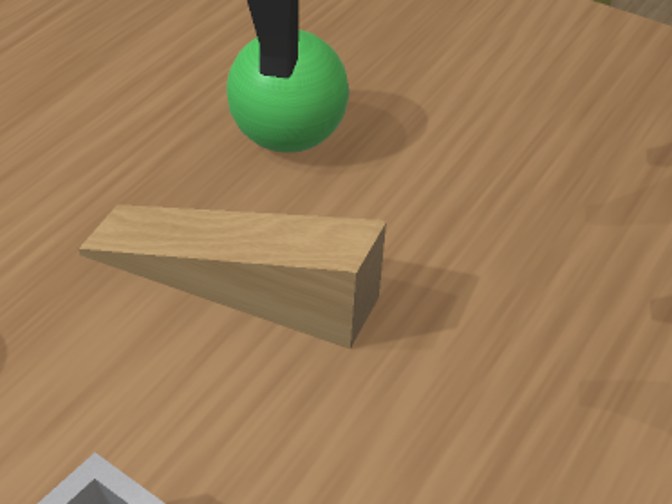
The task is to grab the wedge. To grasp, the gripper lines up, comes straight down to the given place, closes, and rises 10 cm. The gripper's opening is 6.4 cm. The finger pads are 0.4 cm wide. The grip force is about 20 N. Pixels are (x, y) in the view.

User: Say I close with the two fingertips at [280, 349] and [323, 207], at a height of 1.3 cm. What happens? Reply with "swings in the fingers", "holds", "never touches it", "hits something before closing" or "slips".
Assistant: holds
